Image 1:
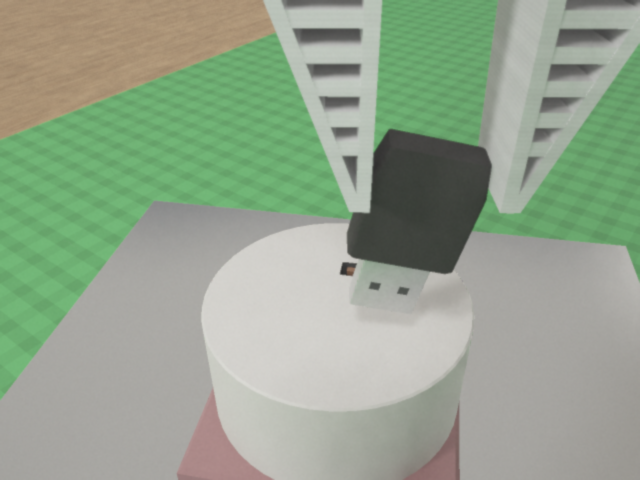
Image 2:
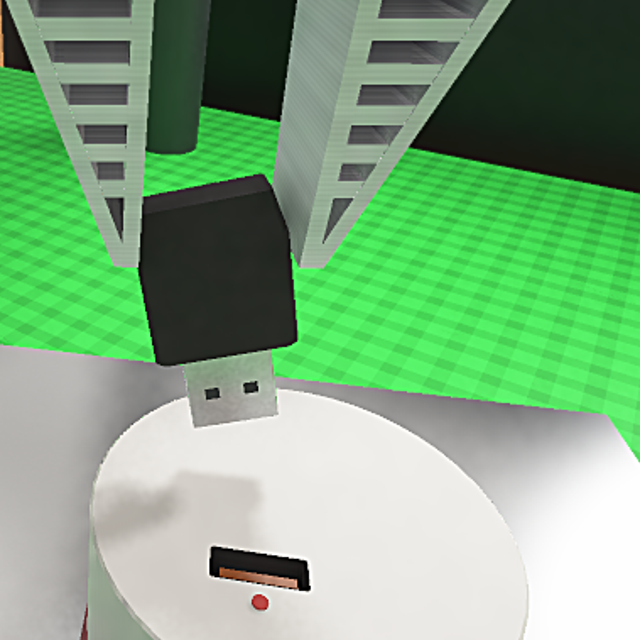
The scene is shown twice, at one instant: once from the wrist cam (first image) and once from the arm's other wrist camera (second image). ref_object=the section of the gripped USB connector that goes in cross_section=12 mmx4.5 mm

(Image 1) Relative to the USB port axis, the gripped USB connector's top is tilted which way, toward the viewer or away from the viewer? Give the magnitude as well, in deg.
1° toward
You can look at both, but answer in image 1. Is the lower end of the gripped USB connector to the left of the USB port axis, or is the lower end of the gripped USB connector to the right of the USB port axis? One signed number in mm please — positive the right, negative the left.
2.8
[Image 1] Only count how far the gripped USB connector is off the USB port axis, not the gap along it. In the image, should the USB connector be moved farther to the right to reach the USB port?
No
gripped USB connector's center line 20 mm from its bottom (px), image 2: [216, 292]
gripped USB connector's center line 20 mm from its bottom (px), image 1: [412, 218]
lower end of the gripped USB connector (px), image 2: [233, 413]
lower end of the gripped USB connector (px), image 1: [379, 301]
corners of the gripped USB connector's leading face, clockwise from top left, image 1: [348, 288], [409, 298], [411, 315], [349, 305]
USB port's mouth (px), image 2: [258, 568]
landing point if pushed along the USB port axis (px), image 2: [226, 458]
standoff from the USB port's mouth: 8.8 mm
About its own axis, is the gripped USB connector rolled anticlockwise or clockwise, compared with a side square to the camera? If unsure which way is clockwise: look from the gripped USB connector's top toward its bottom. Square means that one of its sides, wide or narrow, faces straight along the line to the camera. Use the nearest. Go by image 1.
anticlockwise
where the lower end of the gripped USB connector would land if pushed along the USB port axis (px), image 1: [377, 334]
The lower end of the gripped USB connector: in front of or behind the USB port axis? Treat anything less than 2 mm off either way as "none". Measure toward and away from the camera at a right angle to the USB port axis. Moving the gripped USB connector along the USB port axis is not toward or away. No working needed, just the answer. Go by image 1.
in front
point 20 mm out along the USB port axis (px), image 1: [371, 195]
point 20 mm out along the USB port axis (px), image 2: [283, 449]
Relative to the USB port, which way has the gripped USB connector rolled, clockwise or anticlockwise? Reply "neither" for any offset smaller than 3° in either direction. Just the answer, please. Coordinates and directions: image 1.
anticlockwise
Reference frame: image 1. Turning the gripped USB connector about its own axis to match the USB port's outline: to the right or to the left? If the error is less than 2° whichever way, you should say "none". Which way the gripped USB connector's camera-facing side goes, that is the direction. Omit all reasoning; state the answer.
left
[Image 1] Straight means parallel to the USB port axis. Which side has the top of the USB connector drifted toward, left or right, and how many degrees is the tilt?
Right, 13°
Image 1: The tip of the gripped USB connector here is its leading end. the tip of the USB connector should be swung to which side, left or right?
right
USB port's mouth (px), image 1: [367, 271]
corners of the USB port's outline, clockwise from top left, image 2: [210, 545], [307, 560], [310, 592], [209, 576]
